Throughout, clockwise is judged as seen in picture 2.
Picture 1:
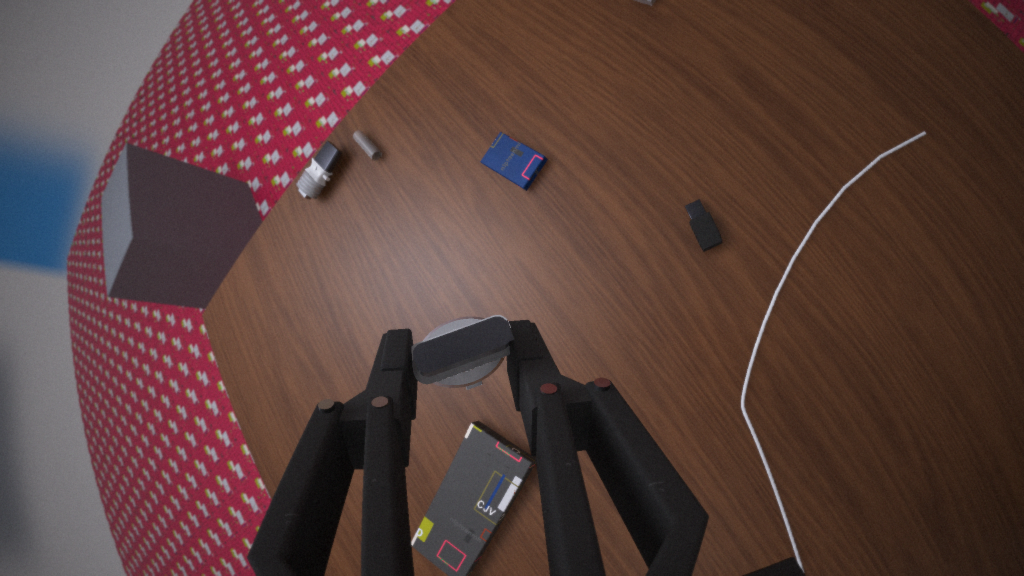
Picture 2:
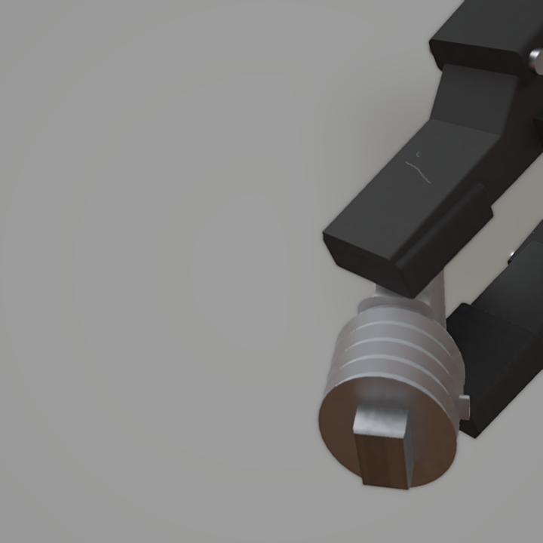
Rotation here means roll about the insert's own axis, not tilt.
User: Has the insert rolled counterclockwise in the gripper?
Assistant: No

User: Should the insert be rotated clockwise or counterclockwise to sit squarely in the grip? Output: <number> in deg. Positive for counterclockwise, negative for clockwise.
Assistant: 16
